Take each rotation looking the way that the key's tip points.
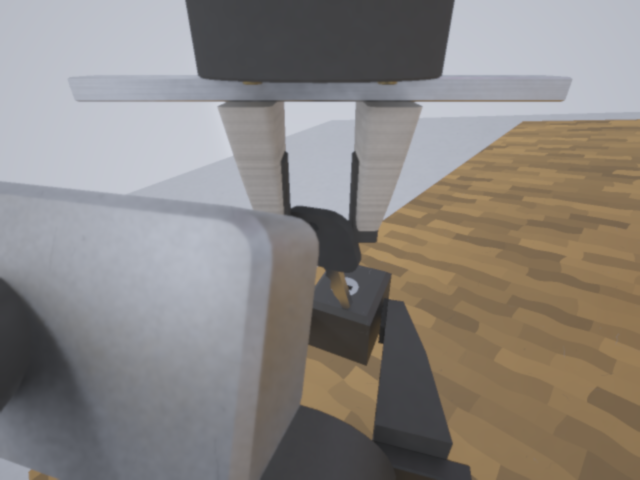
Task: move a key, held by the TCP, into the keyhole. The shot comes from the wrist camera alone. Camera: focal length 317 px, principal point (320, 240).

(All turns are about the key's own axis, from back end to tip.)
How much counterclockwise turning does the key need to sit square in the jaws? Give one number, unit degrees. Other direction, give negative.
+30

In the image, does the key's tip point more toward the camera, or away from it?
Away

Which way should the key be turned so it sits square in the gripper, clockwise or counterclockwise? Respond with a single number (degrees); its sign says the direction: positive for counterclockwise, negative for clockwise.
+30
